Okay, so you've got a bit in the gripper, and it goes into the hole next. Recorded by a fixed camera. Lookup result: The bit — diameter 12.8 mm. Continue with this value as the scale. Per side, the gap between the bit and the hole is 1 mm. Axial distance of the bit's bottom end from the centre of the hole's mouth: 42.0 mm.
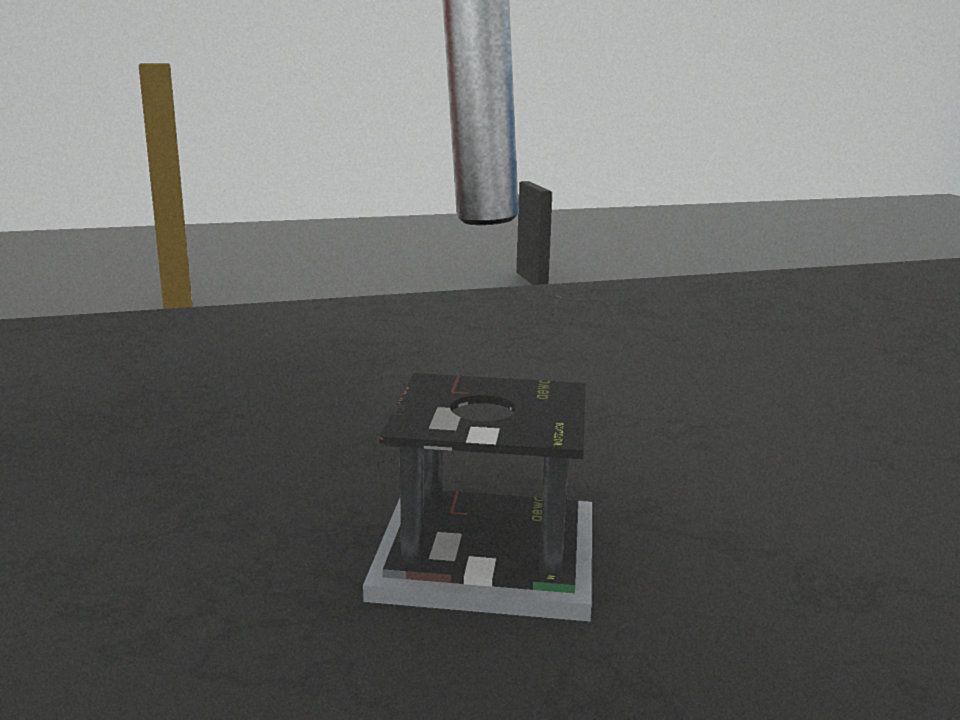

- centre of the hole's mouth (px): [483, 407]
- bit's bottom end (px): [488, 220]
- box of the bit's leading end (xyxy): [463, 216, 513, 225]
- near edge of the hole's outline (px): [482, 420]
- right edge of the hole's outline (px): [516, 408]
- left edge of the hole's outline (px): [449, 406]
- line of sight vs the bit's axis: 80.0°
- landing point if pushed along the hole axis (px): [484, 410]
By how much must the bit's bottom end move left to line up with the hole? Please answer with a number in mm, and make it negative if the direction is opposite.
0.3
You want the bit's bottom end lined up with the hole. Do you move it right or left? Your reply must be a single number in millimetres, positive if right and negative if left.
-0.3
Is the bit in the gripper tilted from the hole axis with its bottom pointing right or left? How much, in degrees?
right, 4.4°
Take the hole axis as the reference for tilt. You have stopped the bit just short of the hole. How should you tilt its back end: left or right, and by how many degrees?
Right, 4.4°
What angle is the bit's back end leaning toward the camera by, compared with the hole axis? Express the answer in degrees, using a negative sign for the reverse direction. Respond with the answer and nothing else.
-1.1
